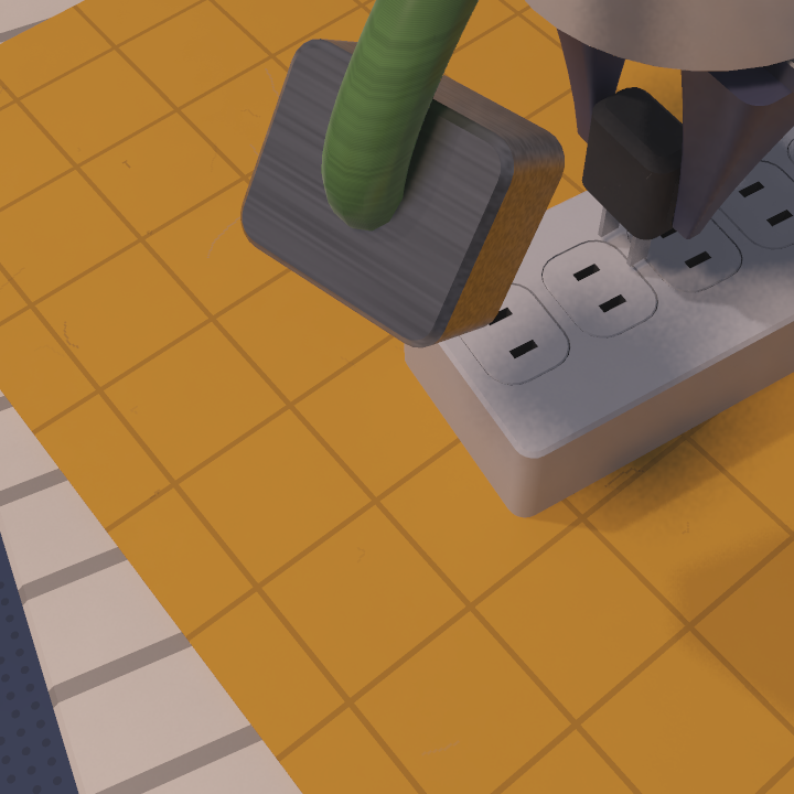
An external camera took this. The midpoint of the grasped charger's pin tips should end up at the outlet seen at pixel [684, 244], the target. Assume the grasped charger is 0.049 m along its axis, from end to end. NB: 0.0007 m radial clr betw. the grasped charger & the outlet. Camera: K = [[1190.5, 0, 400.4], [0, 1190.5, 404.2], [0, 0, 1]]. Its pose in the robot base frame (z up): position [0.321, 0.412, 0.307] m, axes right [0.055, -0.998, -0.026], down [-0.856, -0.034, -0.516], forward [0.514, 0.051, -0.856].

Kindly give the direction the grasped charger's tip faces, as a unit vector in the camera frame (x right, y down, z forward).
[0.03, 0.52, 0.86]

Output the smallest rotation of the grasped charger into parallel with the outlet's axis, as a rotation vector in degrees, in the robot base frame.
[0, 0, 0]

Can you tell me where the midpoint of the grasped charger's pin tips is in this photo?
[622, 246]

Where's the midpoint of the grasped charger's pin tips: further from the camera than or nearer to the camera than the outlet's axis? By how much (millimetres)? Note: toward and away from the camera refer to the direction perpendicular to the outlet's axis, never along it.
nearer, 8.1 mm

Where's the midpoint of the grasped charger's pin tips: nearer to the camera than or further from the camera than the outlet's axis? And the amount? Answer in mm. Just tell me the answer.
nearer, 8.1 mm

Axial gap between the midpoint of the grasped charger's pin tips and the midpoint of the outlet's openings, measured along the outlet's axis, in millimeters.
3.4 mm

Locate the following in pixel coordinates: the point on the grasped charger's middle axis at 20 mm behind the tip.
[632, 199]

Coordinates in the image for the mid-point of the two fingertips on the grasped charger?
[636, 183]

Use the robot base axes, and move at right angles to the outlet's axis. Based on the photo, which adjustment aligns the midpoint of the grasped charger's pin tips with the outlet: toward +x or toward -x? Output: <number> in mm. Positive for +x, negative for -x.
3.9

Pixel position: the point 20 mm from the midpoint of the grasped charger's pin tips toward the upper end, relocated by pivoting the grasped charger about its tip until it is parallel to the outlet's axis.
[632, 199]

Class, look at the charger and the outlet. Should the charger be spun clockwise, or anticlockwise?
clockwise

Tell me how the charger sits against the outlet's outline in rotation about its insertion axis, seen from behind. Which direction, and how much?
Counterclockwise, 4 degrees

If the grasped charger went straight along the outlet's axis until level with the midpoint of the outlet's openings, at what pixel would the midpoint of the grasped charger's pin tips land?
[620, 253]

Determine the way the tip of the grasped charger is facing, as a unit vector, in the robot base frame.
[0.00, 0.00, -1.00]

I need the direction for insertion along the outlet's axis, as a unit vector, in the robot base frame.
[0.00, 0.00, -1.00]

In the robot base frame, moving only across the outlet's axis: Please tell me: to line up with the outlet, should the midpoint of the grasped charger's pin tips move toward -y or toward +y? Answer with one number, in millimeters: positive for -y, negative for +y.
18.2

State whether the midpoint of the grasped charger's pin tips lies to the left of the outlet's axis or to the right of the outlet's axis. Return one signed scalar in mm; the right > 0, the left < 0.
-16.8

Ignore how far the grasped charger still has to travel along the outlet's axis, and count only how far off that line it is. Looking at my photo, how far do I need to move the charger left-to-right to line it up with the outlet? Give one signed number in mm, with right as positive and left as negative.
+16.8 mm

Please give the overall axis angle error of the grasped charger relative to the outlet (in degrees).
0°
